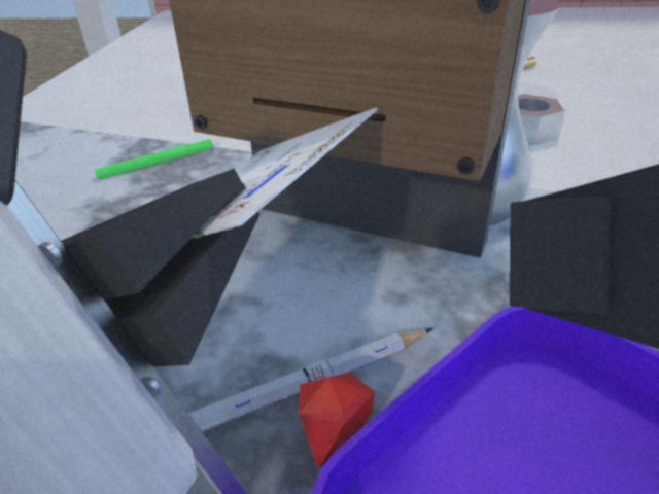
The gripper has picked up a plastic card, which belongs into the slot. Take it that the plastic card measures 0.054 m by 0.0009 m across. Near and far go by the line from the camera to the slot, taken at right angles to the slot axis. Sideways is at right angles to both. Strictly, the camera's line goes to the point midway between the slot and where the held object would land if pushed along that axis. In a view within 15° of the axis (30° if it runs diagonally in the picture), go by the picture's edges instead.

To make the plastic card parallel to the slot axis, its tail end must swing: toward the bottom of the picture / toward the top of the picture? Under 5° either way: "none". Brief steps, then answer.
Tip at (315, 131)
30 mm back along its center line: (275, 161)
If it were straight, that would be at (277, 165)
The difference has a component of 4.0 px toward the top of the picture
At about 3.03 px/mm, that's 4.0 / 3.03 = 1.3 mm
Its tail end leans asin(1.3 / 30) = 2° that way, so its tip points toward the bottom of the picture
Answer: none

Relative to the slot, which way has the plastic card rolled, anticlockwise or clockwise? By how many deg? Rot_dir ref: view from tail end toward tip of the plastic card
Anticlockwise, 26°

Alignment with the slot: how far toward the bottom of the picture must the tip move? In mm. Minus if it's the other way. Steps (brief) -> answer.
Tip at (315, 131), slot at (315, 109)
Gap along the axis ≈ 6.5 mm
Pushed straight in, it lands at (322, 124)
Its miss has a component of 16.3 px toward the bottom of the picture
Scale that way ≈ 2.66 px/mm
Offset = 16.3 / 2.66 = 6.1 mm
Answer: -6.1
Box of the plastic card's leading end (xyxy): [265, 108, 374, 150]
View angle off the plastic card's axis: 34°
